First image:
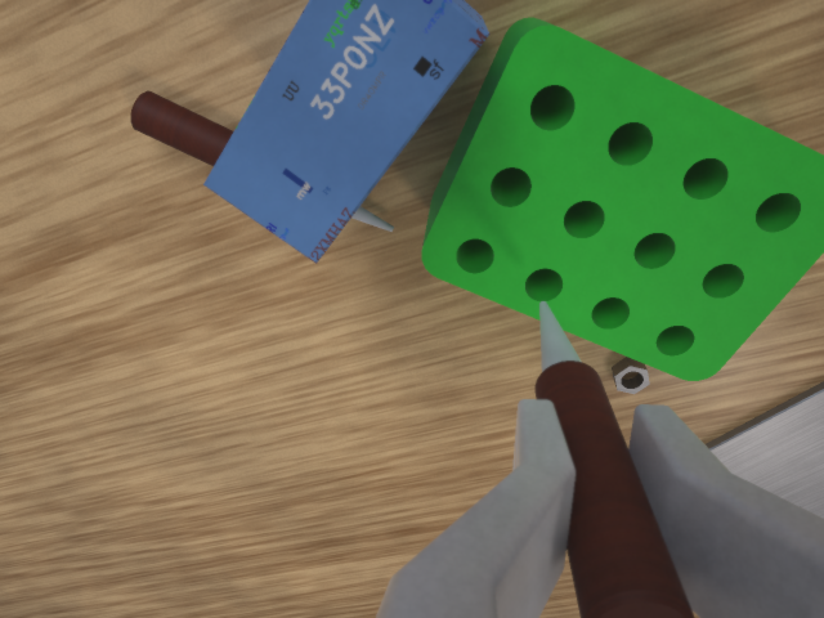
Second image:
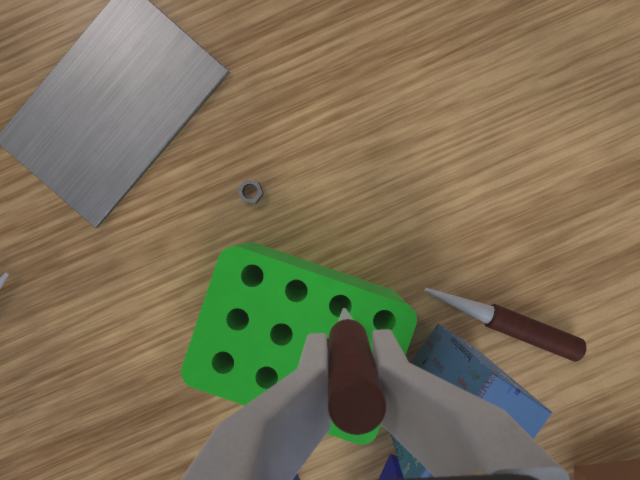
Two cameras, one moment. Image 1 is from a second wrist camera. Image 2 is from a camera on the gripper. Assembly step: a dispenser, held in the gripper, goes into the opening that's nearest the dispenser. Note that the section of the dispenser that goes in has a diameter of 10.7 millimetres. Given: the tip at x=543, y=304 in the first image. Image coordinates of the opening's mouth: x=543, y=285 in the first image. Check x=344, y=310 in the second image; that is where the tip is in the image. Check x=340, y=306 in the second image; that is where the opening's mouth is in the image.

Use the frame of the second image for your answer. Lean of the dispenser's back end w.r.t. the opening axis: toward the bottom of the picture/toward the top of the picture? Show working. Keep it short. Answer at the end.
Tip at x=344, y=310
50 mm back along its center line: x=349, y=346
If it were straight, that would be at x=350, y=339
The difference has a component of 6.7 px toward the bottom of the picture
At about 2.86 px/mm, that's 6.7 / 2.86 = 2.3 mm
Its back end leans asin(2.3 / 50) = 3° that way, so its tip points toward the top of the picture
Answer: Down
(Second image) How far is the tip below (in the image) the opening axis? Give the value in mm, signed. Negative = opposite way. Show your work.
Tip at x=344, y=310, opening at x=340, y=306
Gap along the axis ≈ 11.5 mm
Pushed straight in, it lands at x=343, y=305
Its miss has a component of 0.5 px toward the top of the picture
Scale that way ≈ 2.04 px/mm
Offset = 0.5 / 2.04 = 0.2 mm
Answer: -0.2
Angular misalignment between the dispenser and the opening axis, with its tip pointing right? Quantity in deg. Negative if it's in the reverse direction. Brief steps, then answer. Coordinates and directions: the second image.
Tip at x=344, y=310
50 mm back along its center line: x=349, y=346
If it were straight, that would be at x=350, y=339
The difference has a component of 1.6 px left
At about 2.89 px/mm, that's 1.6 / 2.89 = 0.6 mm
Its back end leans asin(0.6 / 50) = 1° that way, so its tip points right
Answer: 1
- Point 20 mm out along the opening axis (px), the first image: x=552, y=319
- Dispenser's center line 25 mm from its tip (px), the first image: x=556, y=350
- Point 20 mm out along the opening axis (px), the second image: x=341, y=314
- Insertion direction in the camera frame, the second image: [0.01, -0.04, 1.00]
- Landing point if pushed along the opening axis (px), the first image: x=538, y=285
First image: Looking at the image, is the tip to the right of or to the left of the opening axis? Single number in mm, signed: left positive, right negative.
1.4
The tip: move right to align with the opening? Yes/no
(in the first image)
Yes
